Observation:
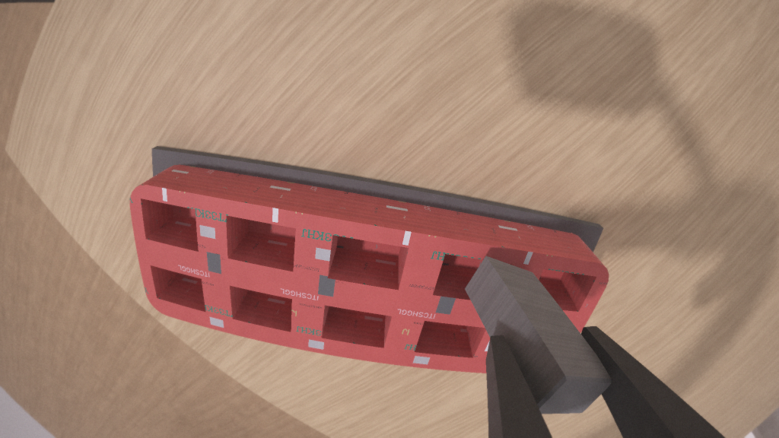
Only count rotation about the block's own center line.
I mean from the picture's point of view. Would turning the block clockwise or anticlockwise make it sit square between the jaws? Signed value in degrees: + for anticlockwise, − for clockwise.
25

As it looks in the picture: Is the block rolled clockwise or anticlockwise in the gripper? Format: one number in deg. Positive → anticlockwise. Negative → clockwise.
-25

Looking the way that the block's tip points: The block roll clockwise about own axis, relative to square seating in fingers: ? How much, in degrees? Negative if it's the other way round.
25
